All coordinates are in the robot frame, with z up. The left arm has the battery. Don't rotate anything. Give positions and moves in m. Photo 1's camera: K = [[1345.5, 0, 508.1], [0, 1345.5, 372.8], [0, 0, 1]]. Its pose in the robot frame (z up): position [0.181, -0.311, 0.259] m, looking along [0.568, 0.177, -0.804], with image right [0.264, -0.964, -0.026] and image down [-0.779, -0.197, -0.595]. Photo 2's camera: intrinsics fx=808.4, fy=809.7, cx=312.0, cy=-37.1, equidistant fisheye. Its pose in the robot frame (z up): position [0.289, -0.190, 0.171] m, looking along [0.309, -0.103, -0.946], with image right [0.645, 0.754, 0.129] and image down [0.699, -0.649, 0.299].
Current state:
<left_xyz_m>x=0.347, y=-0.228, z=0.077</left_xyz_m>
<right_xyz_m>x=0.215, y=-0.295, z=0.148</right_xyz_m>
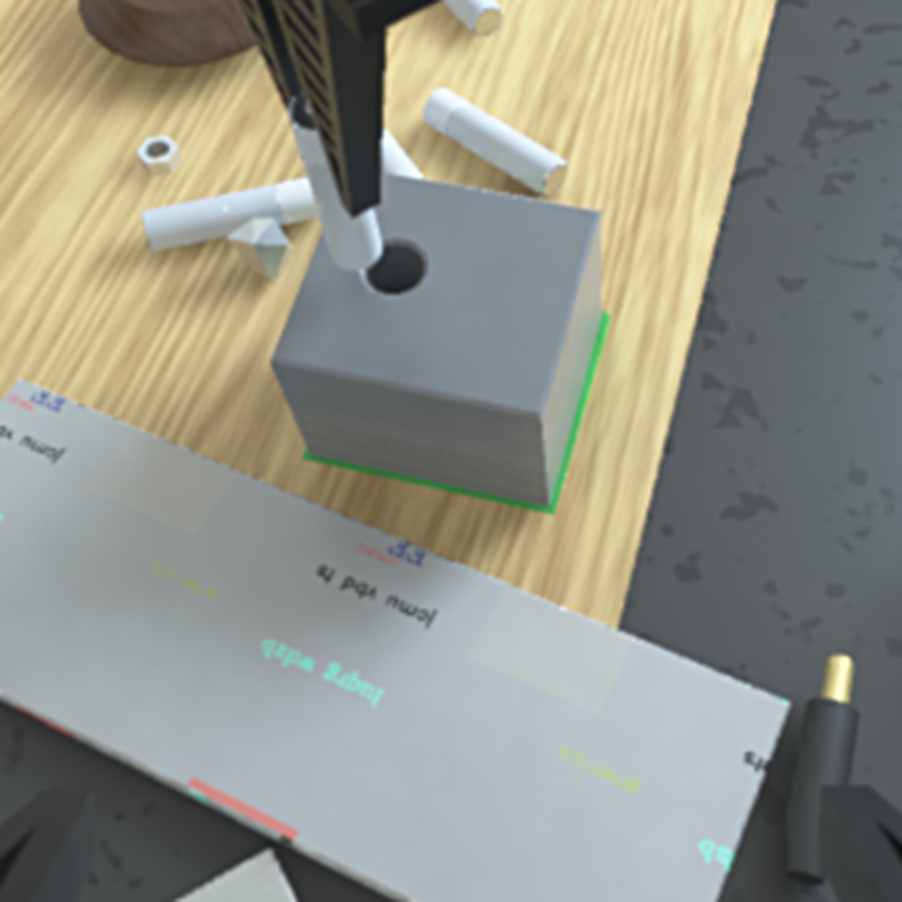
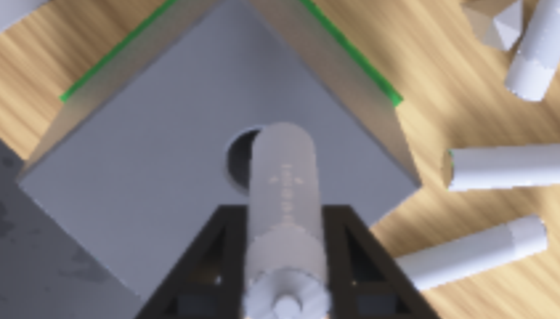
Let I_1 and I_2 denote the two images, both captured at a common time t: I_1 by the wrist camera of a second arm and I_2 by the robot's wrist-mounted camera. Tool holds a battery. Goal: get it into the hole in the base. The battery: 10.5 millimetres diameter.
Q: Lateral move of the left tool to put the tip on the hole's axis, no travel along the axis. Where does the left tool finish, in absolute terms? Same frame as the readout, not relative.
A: x=0.349, y=-0.235, z=0.077

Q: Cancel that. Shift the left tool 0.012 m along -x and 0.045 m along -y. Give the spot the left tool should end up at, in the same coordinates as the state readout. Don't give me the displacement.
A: x=0.335, y=-0.273, z=0.077
